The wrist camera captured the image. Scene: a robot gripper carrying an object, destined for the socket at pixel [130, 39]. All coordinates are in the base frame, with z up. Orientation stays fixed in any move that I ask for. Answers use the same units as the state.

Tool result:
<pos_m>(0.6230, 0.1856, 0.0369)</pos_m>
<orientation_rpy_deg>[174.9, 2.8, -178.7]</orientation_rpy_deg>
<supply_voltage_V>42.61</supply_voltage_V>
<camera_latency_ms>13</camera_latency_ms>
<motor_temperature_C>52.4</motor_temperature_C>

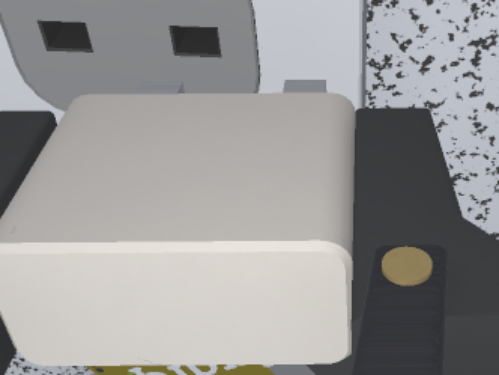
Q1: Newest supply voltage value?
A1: 42.61 V
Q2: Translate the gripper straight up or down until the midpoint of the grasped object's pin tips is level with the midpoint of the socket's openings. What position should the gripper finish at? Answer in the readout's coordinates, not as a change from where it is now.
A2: (0.6230, 0.1856, 0.0242)
